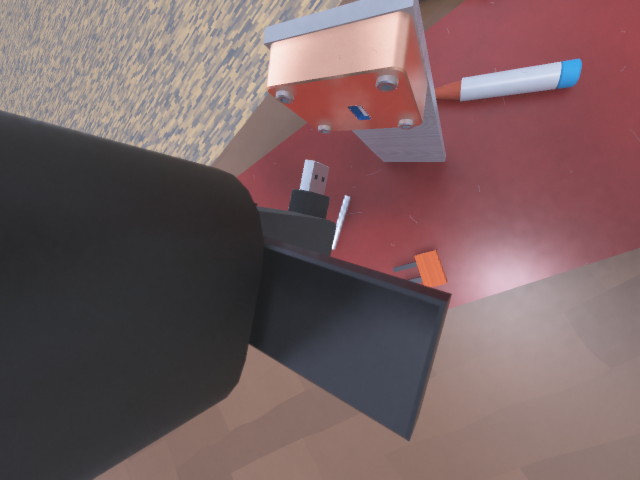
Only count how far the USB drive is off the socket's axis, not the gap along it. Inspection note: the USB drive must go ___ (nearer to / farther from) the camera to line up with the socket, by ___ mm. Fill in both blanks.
Nearer to, 8.2 mm
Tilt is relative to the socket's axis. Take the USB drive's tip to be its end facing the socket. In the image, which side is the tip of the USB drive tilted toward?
Right
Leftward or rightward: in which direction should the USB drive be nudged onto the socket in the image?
Rightward
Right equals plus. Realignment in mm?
13.9 mm
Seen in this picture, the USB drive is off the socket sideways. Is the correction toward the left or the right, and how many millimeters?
Toward the right, 13.9 mm
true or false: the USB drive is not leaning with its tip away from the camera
true
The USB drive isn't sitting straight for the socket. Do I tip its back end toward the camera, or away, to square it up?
Toward
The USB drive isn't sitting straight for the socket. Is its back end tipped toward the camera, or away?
Away
